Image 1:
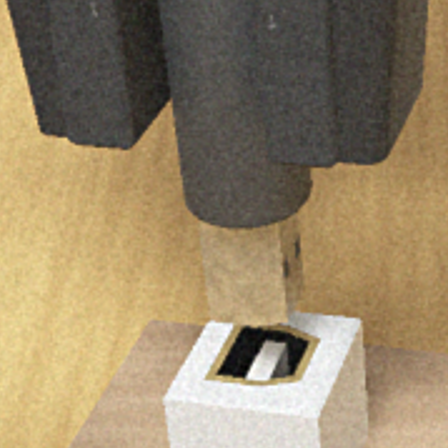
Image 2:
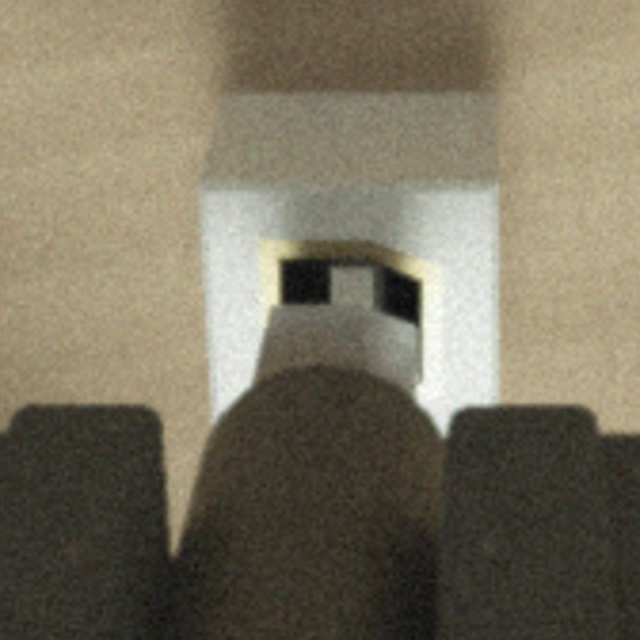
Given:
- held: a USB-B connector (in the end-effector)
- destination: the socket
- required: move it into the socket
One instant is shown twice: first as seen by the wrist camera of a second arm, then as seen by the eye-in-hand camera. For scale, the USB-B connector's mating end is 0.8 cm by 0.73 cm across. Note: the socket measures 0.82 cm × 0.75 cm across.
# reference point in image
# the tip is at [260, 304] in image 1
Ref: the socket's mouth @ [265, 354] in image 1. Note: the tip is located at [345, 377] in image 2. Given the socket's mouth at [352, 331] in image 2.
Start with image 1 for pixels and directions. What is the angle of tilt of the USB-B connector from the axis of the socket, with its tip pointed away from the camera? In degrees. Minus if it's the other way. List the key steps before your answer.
Tip at [260, 304]
30 mm back along its center line: [230, 20]
If it were straight, that would be at [233, 21]
The difference has a component of 1.0 px away from the camera
At about 4.77 px/mm, that's 1.0 / 4.77 = 0.2 mm
Its rear end leans asin(0.2 / 30) = 0° that way
Answer: 0
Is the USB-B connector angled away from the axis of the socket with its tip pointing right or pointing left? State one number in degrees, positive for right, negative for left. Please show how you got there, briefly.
Tip at [260, 304]
30 mm back along its center line: [230, 20]
If it were straight, that would be at [233, 21]
The difference has a component of 3.1 px left
At about 11.49 px/mm, that's 3.1 / 11.49 = 0.3 mm
Its rear end leans asin(0.3 / 30) = 1° that way, so its tip points right
Answer: 1
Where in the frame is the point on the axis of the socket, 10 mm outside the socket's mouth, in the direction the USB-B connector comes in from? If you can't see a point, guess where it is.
[257, 270]
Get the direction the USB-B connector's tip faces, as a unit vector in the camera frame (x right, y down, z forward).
[0.04, 0.87, 0.49]
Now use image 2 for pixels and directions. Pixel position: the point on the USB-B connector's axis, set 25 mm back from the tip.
[308, 612]
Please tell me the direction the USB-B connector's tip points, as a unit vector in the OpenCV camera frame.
[0.01, -0.49, 0.87]
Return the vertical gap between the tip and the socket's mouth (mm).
6.1 mm
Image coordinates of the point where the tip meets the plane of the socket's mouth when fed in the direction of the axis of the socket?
[351, 331]
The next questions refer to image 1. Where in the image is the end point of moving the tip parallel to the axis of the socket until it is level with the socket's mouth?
[265, 354]
